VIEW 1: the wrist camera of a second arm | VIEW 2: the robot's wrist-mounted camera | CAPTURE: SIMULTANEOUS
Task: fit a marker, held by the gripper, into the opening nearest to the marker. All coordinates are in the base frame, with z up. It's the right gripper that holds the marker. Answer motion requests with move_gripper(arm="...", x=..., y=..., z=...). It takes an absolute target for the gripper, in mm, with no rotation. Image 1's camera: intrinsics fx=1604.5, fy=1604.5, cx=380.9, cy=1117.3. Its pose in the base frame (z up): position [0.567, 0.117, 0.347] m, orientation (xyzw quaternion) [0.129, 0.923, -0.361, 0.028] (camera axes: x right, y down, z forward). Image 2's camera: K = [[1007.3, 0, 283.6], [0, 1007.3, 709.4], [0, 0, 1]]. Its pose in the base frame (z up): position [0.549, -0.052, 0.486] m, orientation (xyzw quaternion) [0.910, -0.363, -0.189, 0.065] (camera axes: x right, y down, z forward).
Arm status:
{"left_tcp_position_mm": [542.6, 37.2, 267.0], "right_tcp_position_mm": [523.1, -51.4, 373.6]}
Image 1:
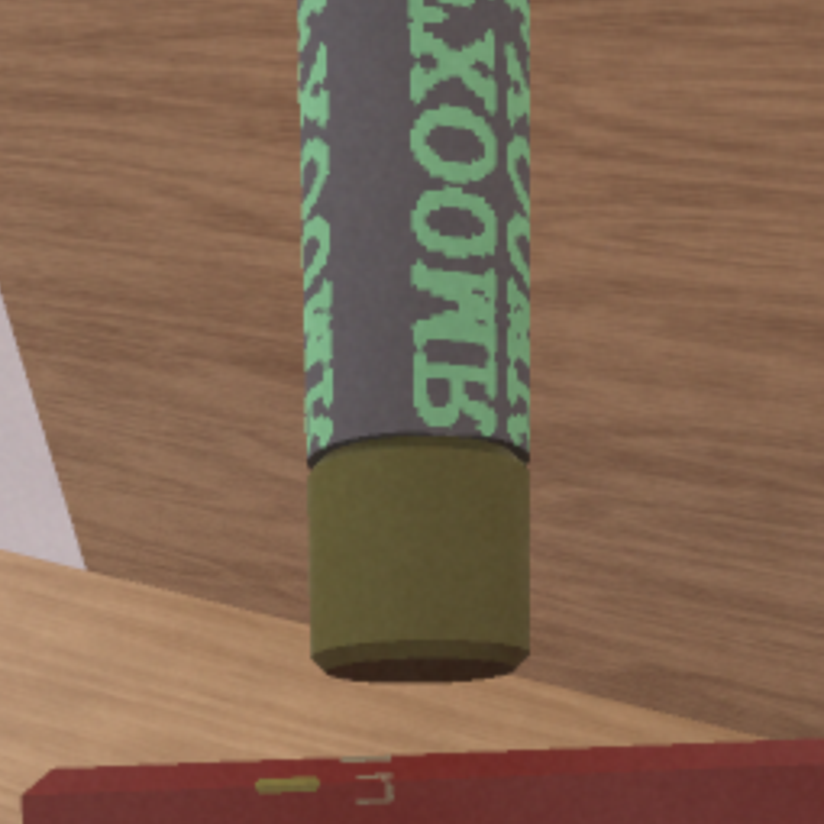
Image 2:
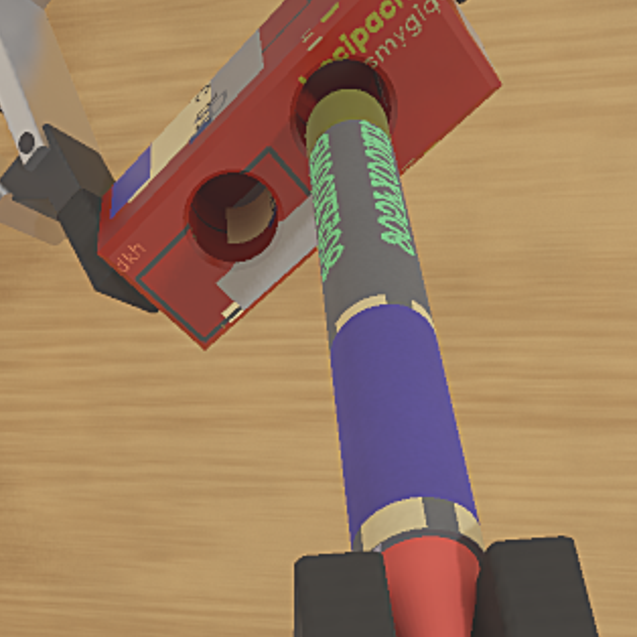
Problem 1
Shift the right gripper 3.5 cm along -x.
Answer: move_gripper(arm="right", x=488.1, y=-51.4, z=373.6)
